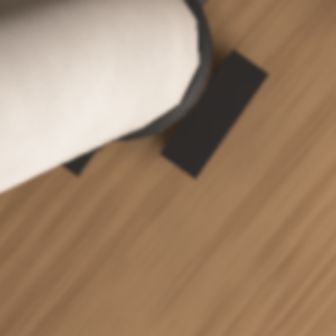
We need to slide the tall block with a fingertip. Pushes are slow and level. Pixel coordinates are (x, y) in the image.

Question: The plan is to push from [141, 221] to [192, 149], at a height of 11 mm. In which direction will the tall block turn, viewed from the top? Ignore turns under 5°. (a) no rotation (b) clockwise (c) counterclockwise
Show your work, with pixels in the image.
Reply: In the image, it goes mostly up.
The center of mass is at [215, 113].
The push's line passes through the center of mass.
Pushing up, through the center of mass, slides it with almost no turn.
Answer: a
